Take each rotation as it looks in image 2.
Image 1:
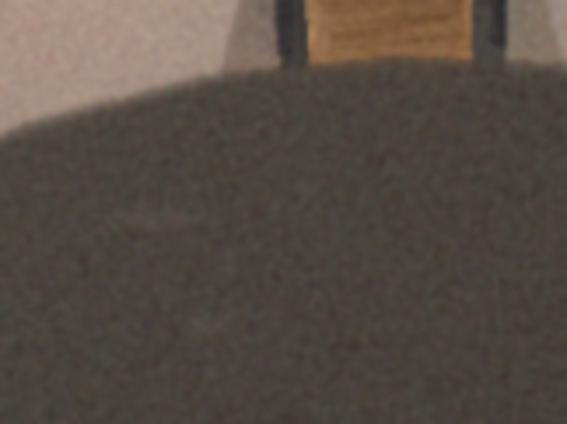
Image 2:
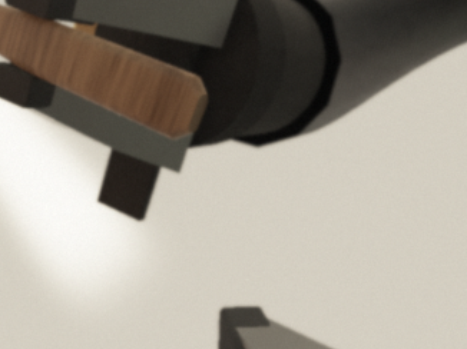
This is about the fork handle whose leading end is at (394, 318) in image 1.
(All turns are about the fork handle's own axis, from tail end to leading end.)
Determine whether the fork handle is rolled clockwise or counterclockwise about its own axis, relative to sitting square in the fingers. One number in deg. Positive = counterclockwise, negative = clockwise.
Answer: -6.4

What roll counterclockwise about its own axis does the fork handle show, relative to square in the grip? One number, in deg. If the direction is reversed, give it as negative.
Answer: -6.4
